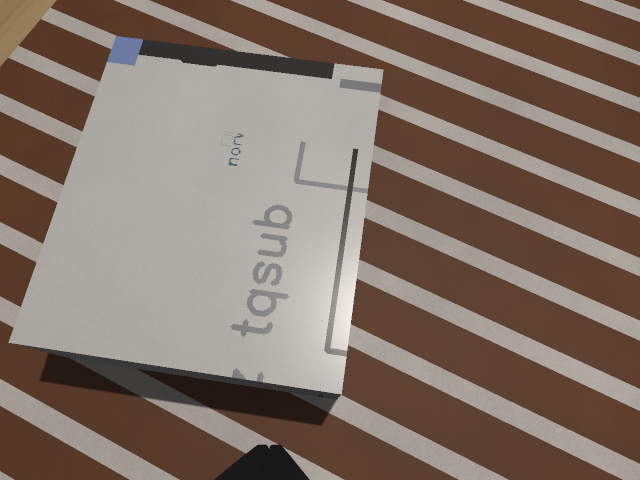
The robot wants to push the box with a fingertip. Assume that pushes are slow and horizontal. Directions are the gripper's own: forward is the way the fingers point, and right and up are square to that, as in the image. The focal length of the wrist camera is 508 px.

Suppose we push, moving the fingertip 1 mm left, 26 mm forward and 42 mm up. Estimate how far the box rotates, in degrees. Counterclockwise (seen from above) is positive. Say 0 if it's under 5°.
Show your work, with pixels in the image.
The push goes from (269, 453) to (270, 278).
In the image, it goes mostly up.
The center of mass is at (225, 215). Projected to the push's height, it's at (231, 228).
The push's line passes right of the center of mass.
Pushing up, right of the center of mass, turns it counterclockwise.
Answer: 11

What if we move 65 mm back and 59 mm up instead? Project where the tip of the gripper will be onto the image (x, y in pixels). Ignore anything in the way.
(210, 350)

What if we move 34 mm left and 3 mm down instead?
(143, 465)
